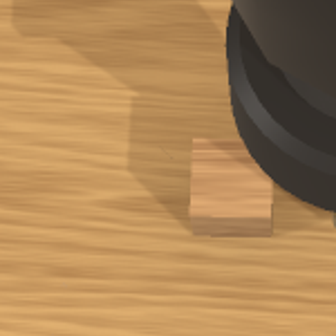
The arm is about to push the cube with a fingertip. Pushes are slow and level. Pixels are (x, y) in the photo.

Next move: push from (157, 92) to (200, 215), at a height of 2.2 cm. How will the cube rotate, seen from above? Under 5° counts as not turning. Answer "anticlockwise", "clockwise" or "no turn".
anticlockwise
